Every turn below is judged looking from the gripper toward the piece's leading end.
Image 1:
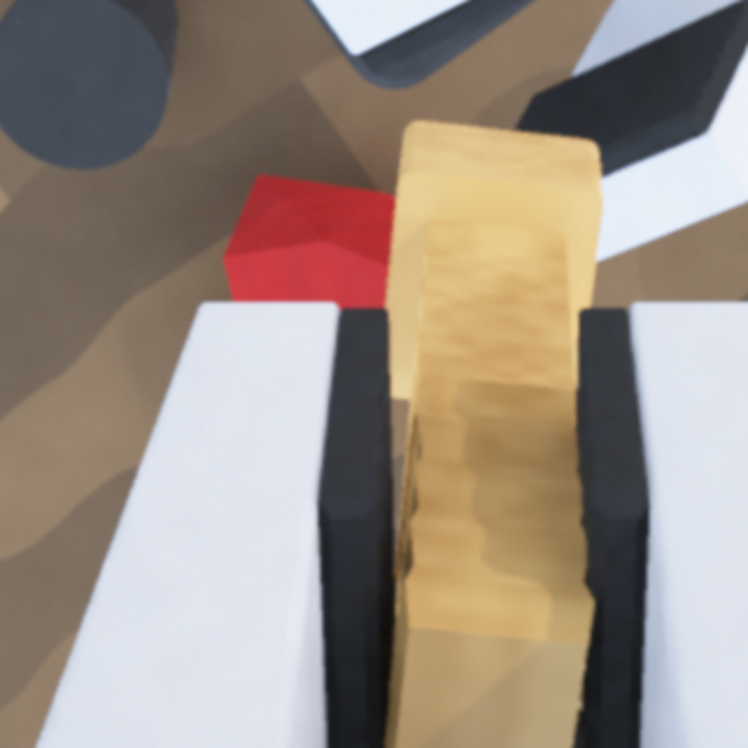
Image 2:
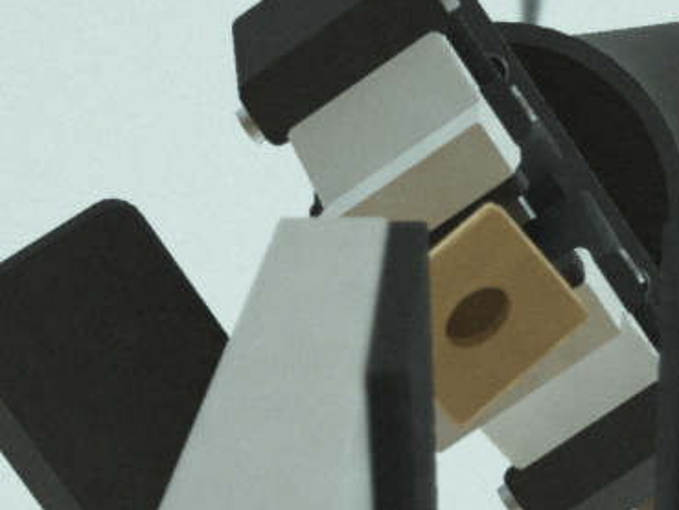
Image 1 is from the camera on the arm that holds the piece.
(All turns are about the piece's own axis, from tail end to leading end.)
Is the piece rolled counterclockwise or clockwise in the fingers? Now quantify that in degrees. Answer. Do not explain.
clockwise, 7 degrees
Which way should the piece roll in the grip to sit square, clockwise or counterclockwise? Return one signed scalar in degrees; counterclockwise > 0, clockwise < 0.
7
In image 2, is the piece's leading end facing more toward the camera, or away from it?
toward
